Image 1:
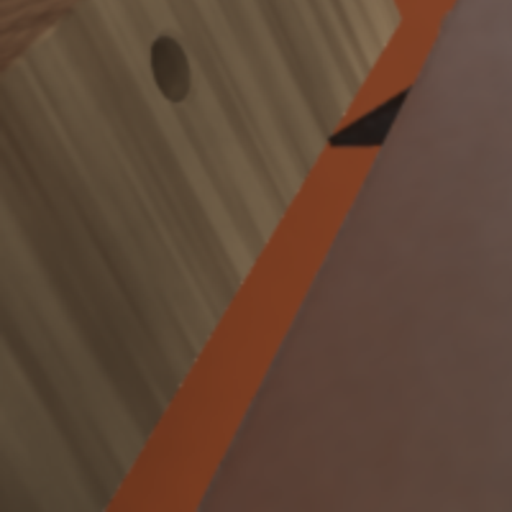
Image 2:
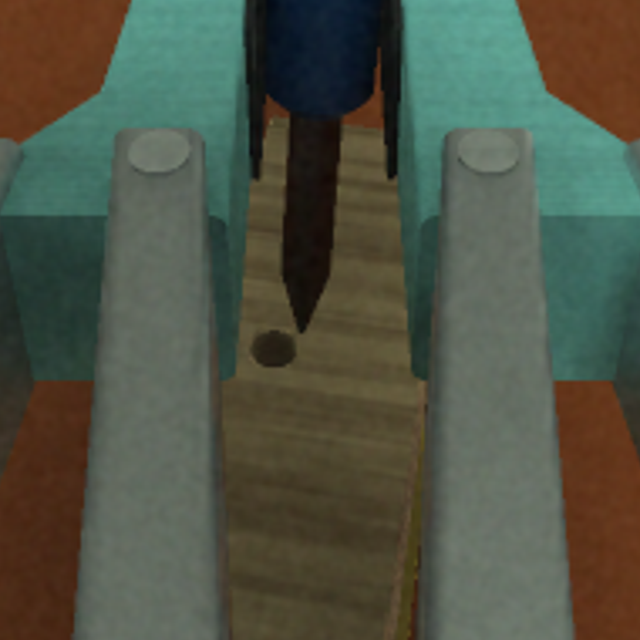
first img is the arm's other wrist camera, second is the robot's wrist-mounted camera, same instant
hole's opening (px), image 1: [175, 67]
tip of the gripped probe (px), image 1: [330, 142]
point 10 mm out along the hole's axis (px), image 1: [278, 40]
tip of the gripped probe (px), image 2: [301, 331]
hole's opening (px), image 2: [273, 346]
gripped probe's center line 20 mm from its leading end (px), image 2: [311, 187]
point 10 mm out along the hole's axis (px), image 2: [272, 293]
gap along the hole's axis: 15.9 mm
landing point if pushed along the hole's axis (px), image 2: [302, 418]
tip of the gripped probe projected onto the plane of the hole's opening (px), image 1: [155, 186]

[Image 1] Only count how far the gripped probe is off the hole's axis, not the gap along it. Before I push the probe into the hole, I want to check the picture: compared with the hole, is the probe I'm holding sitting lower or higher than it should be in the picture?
lower

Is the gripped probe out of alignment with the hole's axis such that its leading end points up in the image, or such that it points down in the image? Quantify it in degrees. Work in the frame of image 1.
2 deg down

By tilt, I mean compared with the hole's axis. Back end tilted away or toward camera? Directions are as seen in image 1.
away

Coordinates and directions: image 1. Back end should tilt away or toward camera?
toward

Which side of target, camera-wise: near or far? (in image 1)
Near.

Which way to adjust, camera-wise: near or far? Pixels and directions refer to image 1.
Far.
